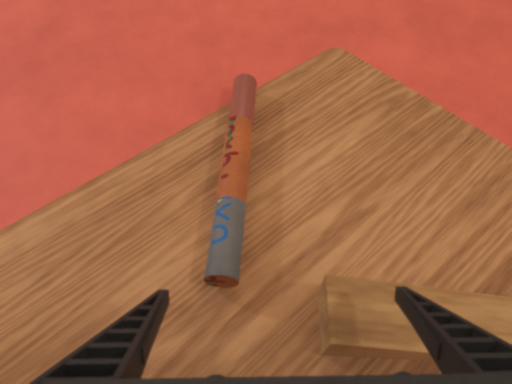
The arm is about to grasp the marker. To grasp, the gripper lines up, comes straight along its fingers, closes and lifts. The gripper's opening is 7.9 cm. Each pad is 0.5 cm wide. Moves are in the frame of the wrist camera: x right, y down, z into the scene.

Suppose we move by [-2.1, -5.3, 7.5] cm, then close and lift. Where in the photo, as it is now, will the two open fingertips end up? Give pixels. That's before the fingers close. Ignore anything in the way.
[165, 161] and [305, 160]

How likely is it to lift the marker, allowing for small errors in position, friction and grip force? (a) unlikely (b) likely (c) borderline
b

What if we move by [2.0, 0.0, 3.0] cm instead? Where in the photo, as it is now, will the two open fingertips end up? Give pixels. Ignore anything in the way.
[231, 275] and [412, 273]

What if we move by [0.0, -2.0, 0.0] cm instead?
[169, 237] and [394, 235]
